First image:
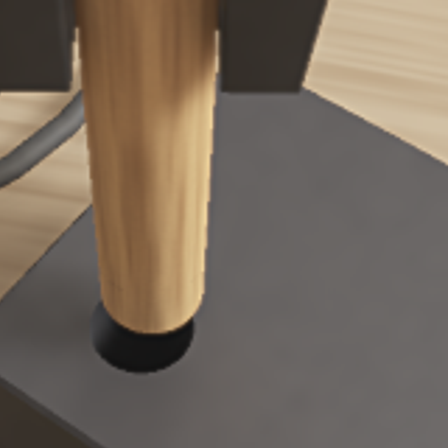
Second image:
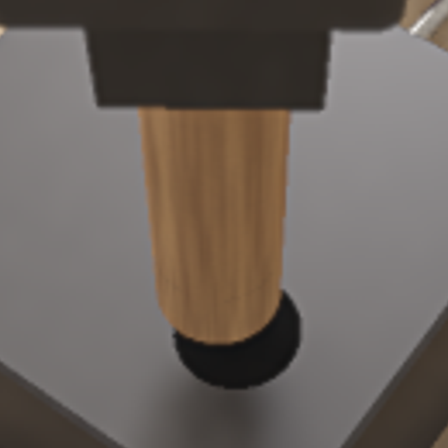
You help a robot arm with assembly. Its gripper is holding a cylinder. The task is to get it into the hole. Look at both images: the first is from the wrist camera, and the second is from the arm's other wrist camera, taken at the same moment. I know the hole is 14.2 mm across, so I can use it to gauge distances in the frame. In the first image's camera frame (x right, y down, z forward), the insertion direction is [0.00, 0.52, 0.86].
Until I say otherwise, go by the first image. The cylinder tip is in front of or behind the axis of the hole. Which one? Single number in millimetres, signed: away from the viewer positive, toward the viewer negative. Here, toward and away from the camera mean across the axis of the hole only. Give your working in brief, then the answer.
The first image: bottom at [151, 293], hole at [141, 327]
The second image: bottom at [218, 294], hole at [237, 331]
Let g be the gap along the axis, d the offset away from the first image's camera, and s the offset to the right in the first image
s ≈ 1.4 mm
In the first image it looks 4.4 mm out along the axis: 0.51 g + 0.86 d - 0.01 s = 4.4
In the second image it looks -1.5 mm across the axis (right is positive): -0.99 d + 0.1 s = -1.5
Solving: g = 5.9 mm, d = 1.7 mm
Final answer: 1.7

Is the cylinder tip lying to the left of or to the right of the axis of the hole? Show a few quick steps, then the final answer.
Bottom at [151, 293], hole at [141, 327]
Gap along the axis ≈ 5.8 mm
Pushed straight in, it lands at [152, 316]
Its miss has a component of 10.7 px to the right
Scale that way ≈ 7.44 px/mm
Offset = 10.7 / 7.44 = 1.4 mm
Final answer: Right

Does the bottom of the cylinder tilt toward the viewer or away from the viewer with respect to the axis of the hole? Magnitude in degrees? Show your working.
If it were straight, the cylinder would be seen about 33° from end-on
It's seen about 29° from end-on
Its upper end leans 33 - 29 = 4° toward the viewer, so its bottom points away from the viewer
Final answer: Away, 4°
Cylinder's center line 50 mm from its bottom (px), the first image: [147, 36]
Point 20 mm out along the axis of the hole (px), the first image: [139, 241]
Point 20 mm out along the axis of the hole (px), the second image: [224, 235]
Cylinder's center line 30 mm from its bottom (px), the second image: [215, 129]
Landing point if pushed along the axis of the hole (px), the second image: [222, 320]
